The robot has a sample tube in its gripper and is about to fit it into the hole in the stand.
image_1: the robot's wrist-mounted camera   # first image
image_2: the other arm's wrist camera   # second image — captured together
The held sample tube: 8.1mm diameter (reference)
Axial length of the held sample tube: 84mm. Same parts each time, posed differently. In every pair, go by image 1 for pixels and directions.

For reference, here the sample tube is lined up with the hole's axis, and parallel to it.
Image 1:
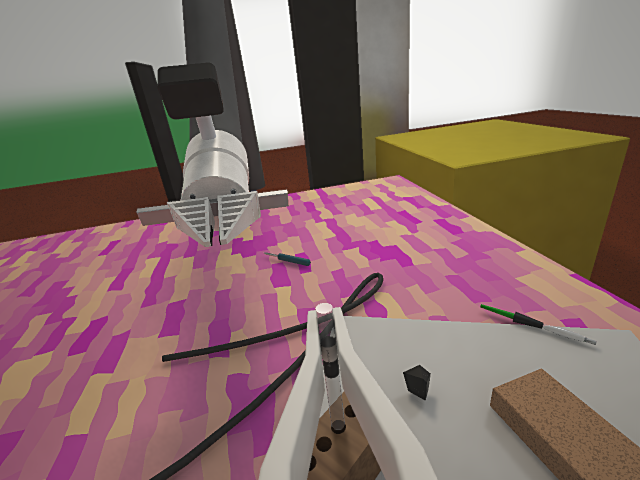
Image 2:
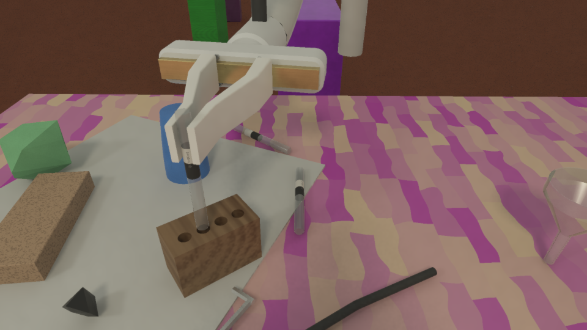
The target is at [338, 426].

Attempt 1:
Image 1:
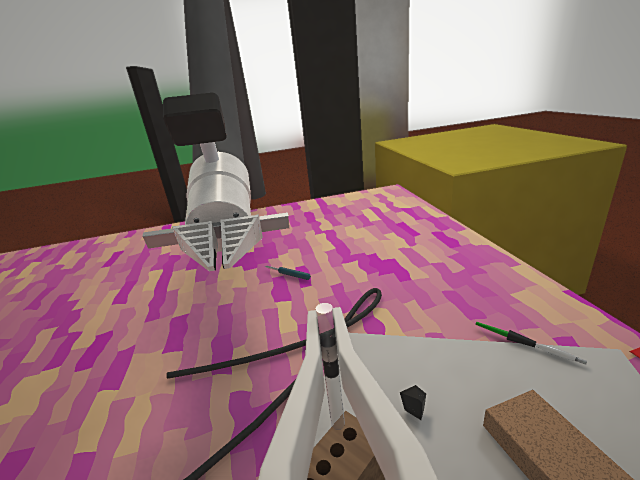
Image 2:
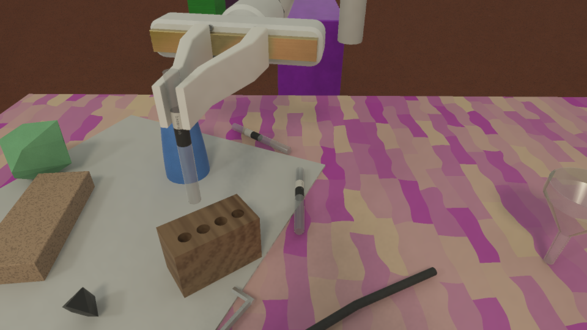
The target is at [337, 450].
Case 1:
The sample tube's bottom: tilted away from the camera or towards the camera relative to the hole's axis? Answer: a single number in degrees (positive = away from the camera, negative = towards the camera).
0
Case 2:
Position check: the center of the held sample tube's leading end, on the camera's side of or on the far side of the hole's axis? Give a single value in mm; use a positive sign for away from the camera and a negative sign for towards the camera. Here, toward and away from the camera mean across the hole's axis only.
0
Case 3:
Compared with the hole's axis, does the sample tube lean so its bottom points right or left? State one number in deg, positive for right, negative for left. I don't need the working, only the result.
0
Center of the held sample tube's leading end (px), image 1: [338, 424]

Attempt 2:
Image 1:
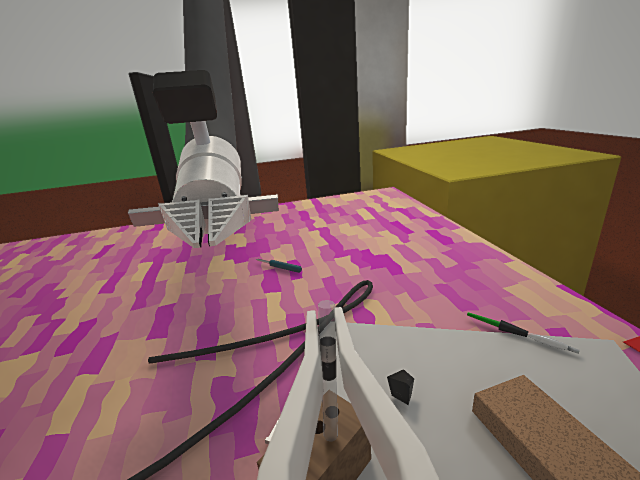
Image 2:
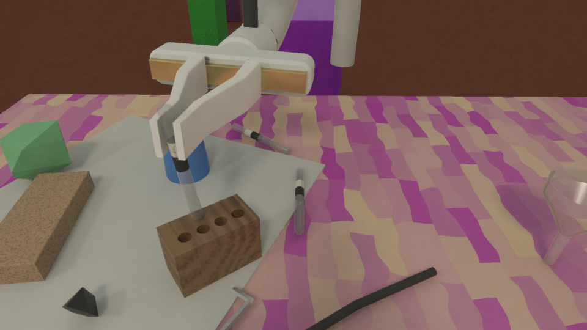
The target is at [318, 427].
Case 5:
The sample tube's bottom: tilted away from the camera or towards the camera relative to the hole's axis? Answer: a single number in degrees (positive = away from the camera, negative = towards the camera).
-4
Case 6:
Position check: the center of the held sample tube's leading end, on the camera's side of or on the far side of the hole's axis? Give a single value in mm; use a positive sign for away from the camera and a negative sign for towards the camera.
-9
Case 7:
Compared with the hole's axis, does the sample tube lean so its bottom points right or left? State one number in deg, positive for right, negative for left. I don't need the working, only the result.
-3
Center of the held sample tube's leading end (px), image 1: [330, 435]
